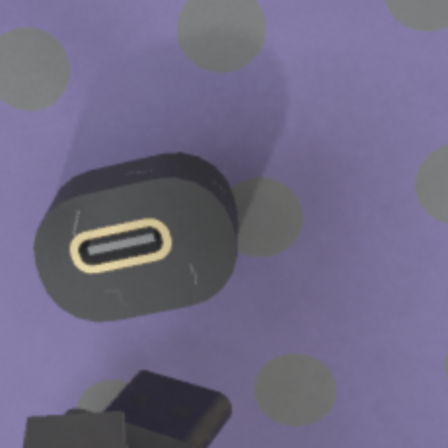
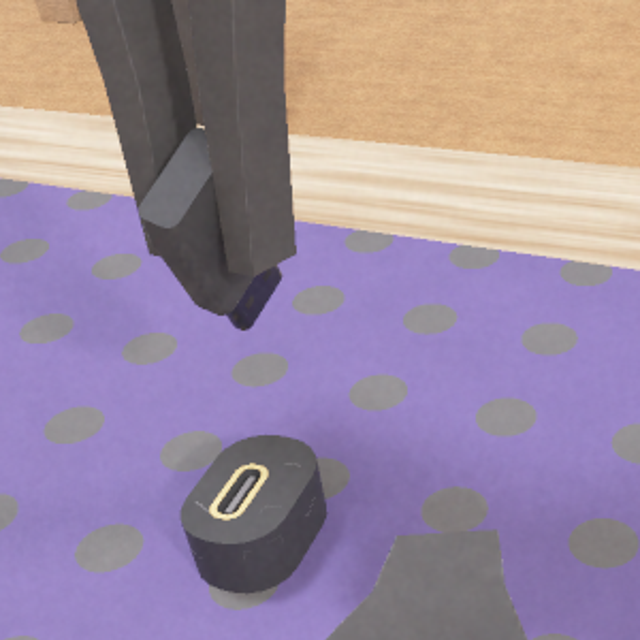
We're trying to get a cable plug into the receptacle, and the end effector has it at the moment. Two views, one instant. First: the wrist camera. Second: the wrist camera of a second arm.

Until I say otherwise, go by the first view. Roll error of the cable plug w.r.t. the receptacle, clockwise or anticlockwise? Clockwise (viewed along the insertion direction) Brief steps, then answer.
Across its tip, its midline runs from (137, 379) to (233, 407)
Matched to the receptacle, that would run from (139, 388) to (231, 398)
So it's rolled about 12° clockwise
Answer: Clockwise
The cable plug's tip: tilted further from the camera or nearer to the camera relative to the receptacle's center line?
Nearer
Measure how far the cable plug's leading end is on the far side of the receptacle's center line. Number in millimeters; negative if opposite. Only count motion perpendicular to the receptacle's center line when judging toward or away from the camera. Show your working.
The first view: tip at (184, 393), receptacle at (120, 246)
The second view: tip at (257, 299), receptacle at (239, 491)
Let g be the gap along the axis, d the offset away from the first view's camera, and s the offset to the right in the first view
s ≈ 12.5 mm
In the first view it looks 14.2 mm out along the axis: 0.38 g + 0.92 d - 0.09 s = 14.2
In the second view it looks 31.3 mm out along the axis: 0.76 g - 0.58 d + 0.29 s = 31.3
Solving: g = 37.4 mm, d = 1.2 mm
Answer: 1.2
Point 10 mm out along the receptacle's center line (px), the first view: (112, 271)
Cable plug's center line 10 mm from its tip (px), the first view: (141, 445)
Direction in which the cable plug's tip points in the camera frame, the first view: [0.55, -0.44, 0.71]
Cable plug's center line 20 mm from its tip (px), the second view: (219, 235)
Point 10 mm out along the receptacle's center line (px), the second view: (228, 451)
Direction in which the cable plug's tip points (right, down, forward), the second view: [0.11, 0.31, 0.94]
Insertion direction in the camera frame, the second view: [0.06, 0.72, 0.69]
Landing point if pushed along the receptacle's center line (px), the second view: (294, 461)
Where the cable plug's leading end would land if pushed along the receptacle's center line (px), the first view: (199, 272)
